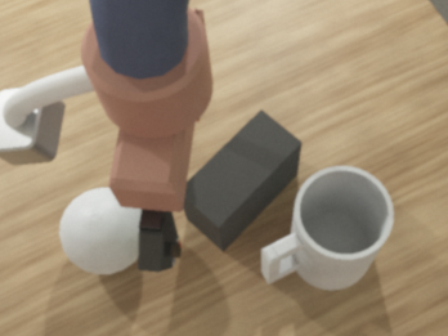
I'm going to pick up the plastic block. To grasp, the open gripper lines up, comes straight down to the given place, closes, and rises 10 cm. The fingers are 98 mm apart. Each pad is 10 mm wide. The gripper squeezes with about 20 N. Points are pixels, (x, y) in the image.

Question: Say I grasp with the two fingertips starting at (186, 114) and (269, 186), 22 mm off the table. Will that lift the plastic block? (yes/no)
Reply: no
